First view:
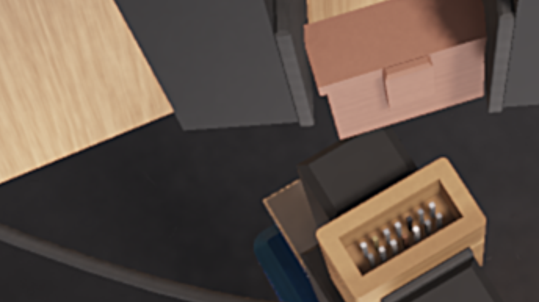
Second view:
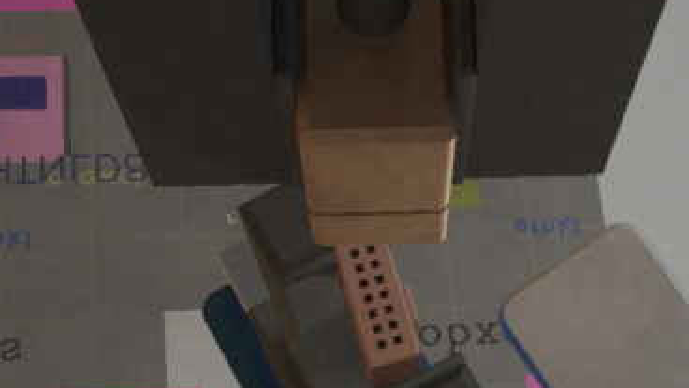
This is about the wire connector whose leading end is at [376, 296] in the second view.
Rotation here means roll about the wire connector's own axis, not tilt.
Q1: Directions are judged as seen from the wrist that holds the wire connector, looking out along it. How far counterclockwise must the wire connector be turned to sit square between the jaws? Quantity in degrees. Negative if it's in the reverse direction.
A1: -13
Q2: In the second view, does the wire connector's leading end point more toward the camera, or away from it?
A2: toward
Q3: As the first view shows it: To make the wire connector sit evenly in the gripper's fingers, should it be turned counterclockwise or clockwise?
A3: clockwise
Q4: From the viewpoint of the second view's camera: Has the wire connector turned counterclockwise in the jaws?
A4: no
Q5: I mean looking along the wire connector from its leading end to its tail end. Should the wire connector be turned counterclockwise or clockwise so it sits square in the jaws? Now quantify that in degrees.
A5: counterclockwise, 13°
